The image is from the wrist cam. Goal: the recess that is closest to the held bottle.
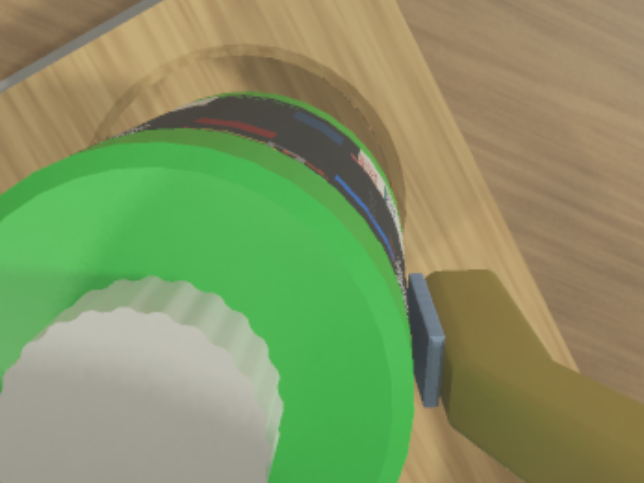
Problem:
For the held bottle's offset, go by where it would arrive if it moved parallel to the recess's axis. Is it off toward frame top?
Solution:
No

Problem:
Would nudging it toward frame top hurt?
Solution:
No

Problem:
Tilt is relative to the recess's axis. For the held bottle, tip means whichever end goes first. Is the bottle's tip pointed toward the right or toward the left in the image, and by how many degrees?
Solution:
Toward the right, 9°

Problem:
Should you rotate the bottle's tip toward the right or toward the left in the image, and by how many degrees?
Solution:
Toward the left, 9°
